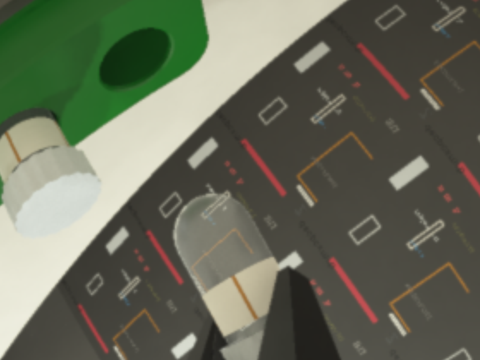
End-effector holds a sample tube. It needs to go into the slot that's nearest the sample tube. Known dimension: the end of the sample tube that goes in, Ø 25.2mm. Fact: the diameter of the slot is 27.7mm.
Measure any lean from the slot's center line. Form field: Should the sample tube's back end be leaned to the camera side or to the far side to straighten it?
The back end should be leaned 5° to the camera side.

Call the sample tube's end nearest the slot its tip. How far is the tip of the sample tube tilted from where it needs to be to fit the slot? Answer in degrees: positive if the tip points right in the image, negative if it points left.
+6°

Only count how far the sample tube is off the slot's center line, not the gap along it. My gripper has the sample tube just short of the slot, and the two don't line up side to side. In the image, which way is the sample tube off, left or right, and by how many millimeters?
Left, 10.7 mm

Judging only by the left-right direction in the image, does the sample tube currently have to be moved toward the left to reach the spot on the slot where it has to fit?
No

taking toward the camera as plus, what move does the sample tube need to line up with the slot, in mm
+7.6 mm
